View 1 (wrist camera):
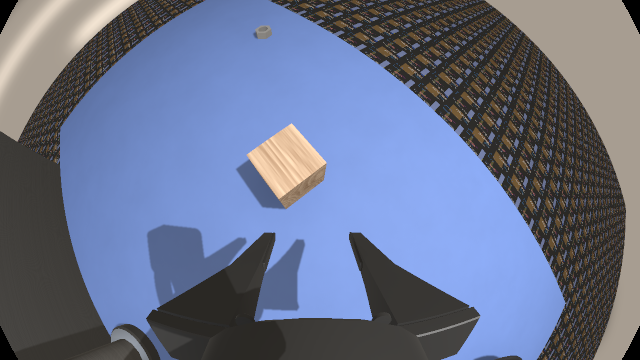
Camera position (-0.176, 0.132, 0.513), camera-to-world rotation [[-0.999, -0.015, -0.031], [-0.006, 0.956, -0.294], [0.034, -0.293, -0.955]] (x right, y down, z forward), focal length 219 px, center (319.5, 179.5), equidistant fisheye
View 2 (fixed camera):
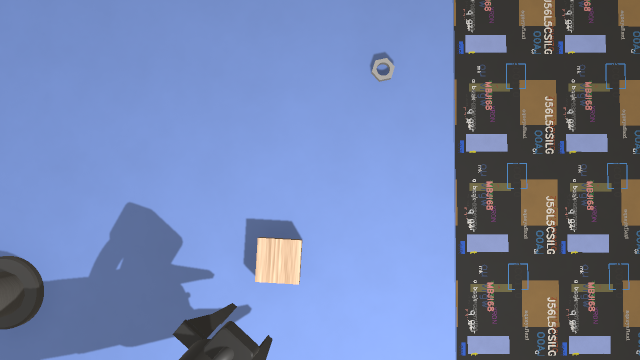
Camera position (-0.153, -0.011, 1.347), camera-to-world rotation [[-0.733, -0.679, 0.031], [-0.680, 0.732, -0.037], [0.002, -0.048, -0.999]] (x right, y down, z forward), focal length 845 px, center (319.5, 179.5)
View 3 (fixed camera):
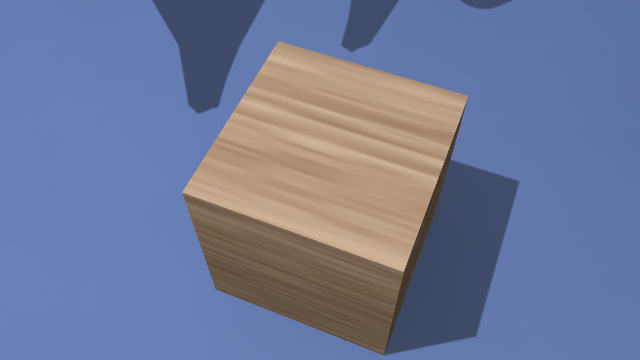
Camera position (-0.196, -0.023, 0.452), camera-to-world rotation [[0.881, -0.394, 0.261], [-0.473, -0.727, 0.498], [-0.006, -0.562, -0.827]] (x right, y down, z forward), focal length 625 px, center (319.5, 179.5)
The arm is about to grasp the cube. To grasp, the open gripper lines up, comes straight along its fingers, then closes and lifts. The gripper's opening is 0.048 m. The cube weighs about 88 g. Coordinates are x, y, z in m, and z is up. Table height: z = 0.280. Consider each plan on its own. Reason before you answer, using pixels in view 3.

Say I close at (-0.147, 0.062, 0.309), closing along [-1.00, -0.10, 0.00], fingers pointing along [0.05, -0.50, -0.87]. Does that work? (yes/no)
Open fingertips: (258, 220) and (401, 140)
Their height above the table: 0.029 m
Way in: a finger hits the cube at (221, 133).
Answer: no

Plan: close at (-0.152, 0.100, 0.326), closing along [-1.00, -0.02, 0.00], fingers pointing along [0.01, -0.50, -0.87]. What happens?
Open fingertips: (176, 83) and (329, 23)
Their height above the table: 0.046 m
Way in: clear.
Between the pads: nothing. They close 0.005 m to the side of it.
Answer: The fingers miss it, and close on air.
